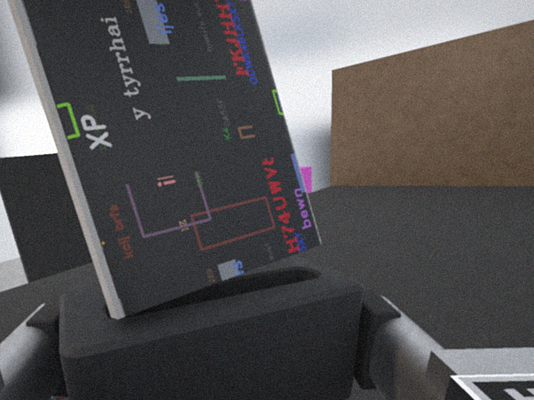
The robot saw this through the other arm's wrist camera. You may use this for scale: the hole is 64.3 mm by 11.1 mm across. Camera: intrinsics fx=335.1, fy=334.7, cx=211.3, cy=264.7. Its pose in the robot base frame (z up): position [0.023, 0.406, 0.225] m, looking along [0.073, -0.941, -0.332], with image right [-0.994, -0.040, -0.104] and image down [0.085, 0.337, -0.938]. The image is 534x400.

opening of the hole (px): (222, 288)
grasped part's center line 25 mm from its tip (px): (202, 184)
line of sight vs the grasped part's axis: 84°
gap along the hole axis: 5.6 mm
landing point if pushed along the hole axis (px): (231, 295)

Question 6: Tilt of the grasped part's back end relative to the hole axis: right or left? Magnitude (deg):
16° left

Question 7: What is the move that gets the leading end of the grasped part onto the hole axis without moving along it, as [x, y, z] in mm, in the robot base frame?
[2.4, -5.0, 0.0]

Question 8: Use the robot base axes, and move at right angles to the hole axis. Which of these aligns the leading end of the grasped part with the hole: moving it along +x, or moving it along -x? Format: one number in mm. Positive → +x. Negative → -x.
2.4

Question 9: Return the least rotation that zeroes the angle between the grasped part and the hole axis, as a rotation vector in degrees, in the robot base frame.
[-14, -16, -1]

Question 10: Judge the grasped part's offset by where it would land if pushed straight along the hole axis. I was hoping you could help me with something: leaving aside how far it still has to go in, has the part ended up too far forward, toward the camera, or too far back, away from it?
forward

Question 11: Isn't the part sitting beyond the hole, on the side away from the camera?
No

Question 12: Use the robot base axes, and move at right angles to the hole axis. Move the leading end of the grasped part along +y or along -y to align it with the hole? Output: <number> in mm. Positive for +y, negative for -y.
-5.0

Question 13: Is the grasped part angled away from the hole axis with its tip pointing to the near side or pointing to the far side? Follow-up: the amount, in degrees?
14° to the near side

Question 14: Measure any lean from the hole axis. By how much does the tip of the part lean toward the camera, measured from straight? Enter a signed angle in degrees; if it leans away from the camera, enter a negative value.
14°

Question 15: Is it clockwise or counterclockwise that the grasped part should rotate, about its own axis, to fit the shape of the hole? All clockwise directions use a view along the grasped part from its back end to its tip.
clockwise
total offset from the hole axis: 5.6 mm
